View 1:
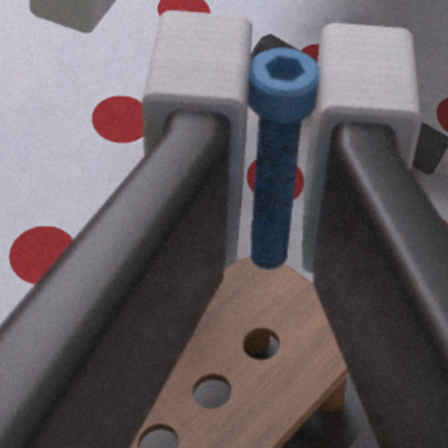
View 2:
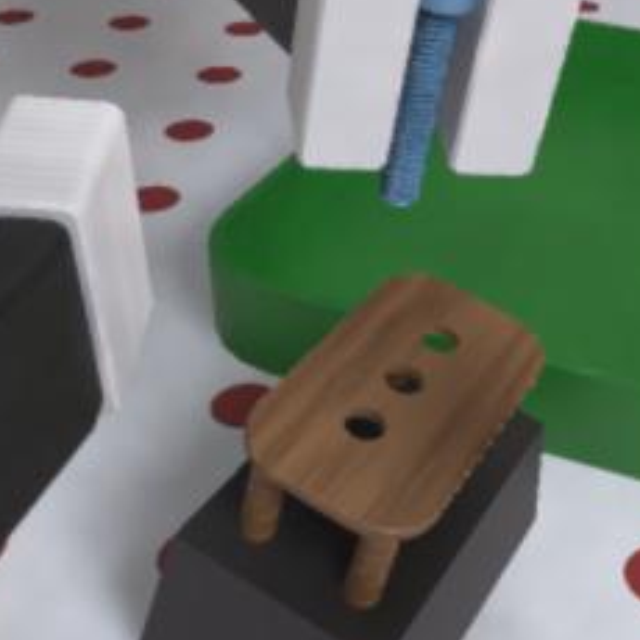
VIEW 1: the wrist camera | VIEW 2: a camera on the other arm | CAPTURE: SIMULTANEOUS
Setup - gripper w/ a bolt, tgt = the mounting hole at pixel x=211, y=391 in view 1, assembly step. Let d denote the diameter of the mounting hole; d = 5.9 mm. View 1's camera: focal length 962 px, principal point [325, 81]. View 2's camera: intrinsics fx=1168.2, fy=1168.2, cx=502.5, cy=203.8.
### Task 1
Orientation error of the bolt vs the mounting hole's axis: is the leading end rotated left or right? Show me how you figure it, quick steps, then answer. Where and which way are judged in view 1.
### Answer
Leading end at [268, 255]
30 mm back along its center line: [283, 80]
If it were straight, that would be at [267, 80]
The difference has a component of 16.1 px right
At about 9.35 px/mm, that's 16.1 / 9.35 = 1.7 mm
Its tail end leans asin(1.7 / 30) = 3° that way, so its leading end points left
Answer: left
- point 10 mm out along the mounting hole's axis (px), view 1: [209, 353]
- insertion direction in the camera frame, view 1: [-0.04, 0.75, 0.67]
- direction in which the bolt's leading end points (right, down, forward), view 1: [-0.09, 0.74, 0.66]
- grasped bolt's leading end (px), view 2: [398, 194]
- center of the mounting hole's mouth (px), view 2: [404, 378]
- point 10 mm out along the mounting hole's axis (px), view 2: [421, 328]
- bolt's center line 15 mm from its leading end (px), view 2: [420, 92]
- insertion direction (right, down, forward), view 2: [-0.27, 0.78, 0.57]
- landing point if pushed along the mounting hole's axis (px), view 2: [345, 378]
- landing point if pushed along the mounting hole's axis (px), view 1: [268, 391]
